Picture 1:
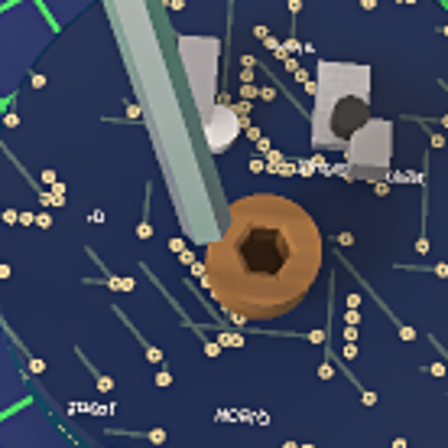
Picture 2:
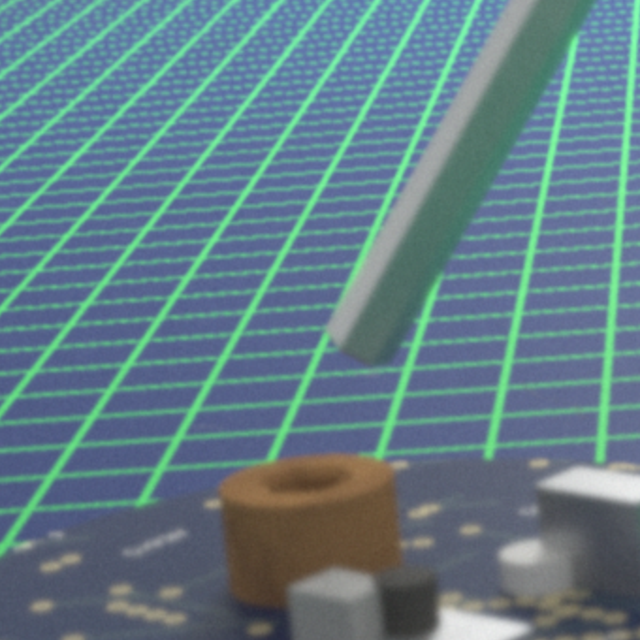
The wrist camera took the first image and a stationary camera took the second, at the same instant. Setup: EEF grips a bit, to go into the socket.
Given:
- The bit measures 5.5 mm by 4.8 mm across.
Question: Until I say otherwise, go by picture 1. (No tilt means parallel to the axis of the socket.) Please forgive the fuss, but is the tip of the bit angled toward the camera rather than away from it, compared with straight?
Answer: Yes
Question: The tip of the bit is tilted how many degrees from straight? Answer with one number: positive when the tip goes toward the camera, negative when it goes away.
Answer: +25°
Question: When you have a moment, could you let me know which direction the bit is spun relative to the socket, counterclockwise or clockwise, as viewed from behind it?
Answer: Counterclockwise
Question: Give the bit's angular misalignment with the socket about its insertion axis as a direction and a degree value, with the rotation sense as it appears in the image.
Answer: anticlockwise 11 deg
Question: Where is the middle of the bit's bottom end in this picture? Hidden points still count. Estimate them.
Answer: (208, 229)
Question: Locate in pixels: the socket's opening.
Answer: (265, 249)
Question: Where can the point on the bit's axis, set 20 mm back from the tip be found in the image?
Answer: (162, 89)
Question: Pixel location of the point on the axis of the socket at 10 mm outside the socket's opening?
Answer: (274, 225)
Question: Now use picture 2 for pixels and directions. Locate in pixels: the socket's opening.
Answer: (306, 479)
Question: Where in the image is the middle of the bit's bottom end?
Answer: (355, 350)
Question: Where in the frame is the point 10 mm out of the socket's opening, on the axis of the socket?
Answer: (292, 347)
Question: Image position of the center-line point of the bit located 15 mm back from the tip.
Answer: (451, 179)
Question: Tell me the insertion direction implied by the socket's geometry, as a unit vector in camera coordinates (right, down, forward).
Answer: [0.09, 0.98, 0.20]
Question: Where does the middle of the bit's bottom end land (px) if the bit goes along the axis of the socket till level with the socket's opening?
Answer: (366, 453)
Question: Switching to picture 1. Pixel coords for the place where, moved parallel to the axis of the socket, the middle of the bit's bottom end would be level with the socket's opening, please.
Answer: (204, 248)
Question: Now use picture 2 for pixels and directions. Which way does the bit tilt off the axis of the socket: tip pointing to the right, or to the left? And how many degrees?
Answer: left, 33°
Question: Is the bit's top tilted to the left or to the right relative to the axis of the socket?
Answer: right
